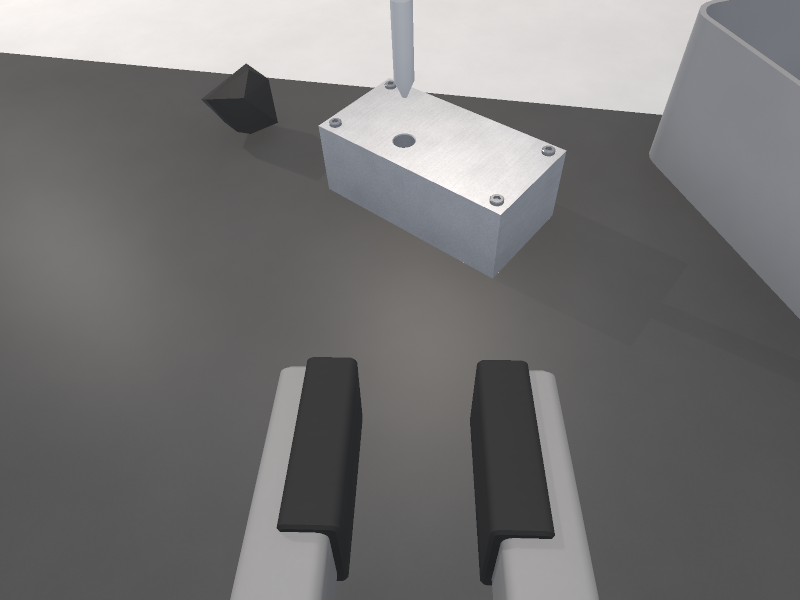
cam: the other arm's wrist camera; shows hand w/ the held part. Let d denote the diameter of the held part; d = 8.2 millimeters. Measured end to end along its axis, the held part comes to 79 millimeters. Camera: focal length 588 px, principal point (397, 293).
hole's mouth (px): (404, 140)
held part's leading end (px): (404, 96)
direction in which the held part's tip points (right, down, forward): [0.04, 0.64, 0.77]
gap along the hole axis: 20.8 mm
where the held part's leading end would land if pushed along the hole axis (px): (406, 139)

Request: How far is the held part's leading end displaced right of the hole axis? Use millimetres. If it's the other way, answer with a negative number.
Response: 0.9

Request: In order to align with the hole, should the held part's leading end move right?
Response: no

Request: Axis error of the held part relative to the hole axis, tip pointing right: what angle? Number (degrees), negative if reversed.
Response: 0
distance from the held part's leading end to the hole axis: 1.1 mm
